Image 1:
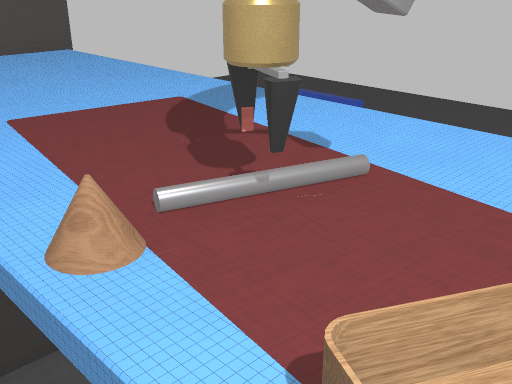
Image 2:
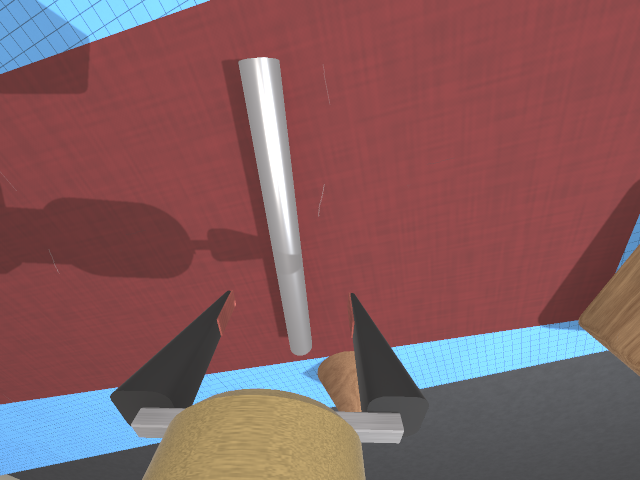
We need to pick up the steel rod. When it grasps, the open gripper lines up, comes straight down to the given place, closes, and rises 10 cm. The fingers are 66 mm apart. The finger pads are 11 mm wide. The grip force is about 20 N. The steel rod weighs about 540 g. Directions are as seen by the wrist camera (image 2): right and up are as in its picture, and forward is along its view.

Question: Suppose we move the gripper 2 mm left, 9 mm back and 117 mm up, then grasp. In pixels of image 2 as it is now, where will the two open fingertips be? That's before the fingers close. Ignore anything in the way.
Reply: (225, 87) and (346, 89)

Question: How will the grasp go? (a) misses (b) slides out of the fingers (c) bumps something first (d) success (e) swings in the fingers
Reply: e

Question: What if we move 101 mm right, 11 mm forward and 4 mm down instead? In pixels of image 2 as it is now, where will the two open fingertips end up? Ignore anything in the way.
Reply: (401, 298) and (505, 301)

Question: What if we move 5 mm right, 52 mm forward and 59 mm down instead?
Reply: (263, 355) and (346, 356)

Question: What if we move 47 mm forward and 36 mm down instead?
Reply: (256, 328) and (340, 330)

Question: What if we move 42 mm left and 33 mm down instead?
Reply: (163, 353) and (276, 356)
